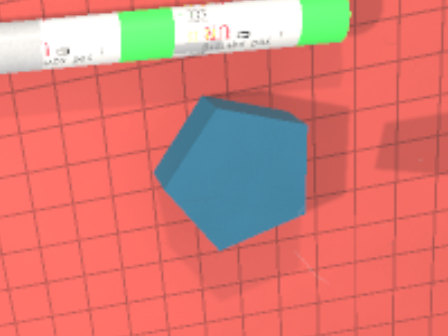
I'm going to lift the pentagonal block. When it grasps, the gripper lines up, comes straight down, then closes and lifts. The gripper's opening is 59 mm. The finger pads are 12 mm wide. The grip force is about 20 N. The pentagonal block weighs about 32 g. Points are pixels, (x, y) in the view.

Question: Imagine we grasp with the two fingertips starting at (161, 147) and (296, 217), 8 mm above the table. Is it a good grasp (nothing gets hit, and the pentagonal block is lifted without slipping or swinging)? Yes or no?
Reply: Yes
